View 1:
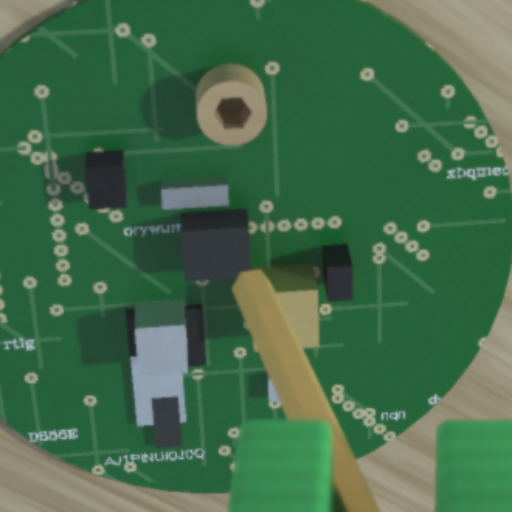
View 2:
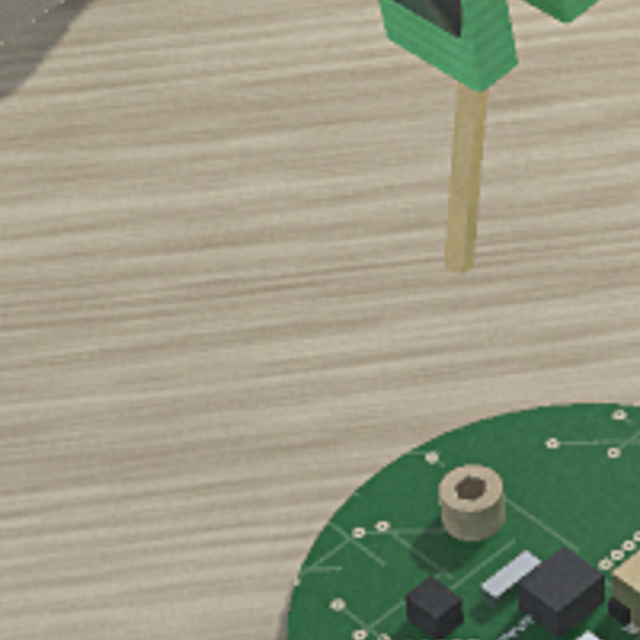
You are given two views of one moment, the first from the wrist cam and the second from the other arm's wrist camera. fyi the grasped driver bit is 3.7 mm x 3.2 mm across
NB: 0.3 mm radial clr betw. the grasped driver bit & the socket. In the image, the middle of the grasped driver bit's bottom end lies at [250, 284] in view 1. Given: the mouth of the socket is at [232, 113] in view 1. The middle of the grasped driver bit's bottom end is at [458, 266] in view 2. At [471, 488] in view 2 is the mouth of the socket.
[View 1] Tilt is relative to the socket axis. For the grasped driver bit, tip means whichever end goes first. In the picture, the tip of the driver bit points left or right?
left

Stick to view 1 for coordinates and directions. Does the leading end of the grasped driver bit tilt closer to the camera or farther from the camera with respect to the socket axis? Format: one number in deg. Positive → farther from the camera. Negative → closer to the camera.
0

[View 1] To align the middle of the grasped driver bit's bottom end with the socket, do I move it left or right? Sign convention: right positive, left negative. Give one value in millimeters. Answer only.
0.0
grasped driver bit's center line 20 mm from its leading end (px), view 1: [305, 405]
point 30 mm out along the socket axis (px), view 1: [245, 238]
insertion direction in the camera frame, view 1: [-0.14, -0.45, 0.88]
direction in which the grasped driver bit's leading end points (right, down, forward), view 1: [-0.30, -0.43, 0.85]
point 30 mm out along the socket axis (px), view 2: [459, 314]
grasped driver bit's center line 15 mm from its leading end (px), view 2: [467, 159]
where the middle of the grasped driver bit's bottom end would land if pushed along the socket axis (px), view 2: [474, 489]
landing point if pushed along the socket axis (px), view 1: [232, 117]
